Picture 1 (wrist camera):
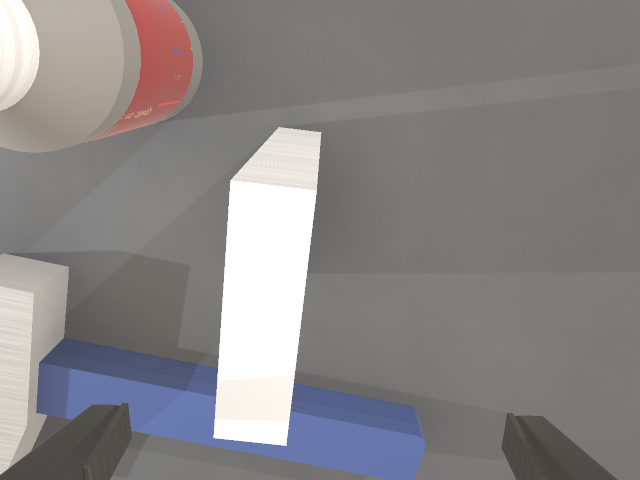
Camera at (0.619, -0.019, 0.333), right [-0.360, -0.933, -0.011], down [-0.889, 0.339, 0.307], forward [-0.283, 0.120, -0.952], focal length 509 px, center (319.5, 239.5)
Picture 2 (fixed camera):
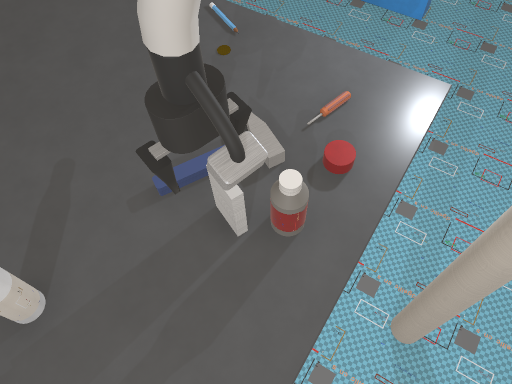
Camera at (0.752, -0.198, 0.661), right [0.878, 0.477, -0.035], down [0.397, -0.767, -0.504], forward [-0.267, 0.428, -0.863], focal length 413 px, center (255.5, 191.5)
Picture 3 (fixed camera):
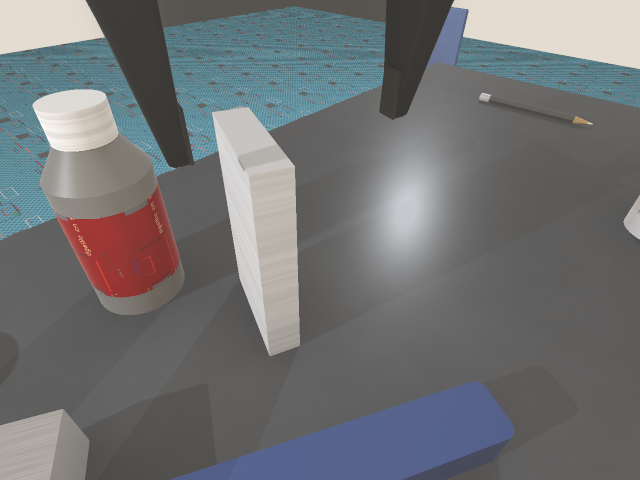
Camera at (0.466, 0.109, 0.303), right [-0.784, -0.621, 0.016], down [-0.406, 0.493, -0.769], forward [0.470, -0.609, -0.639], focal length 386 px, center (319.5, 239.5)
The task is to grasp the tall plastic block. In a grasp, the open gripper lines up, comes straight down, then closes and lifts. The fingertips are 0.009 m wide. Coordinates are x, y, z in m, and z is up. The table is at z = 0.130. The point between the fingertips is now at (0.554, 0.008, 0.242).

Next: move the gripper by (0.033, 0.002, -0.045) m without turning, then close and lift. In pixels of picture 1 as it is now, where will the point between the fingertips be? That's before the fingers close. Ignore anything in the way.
(270, 230)

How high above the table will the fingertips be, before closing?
0.068 m

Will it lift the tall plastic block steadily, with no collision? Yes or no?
Yes
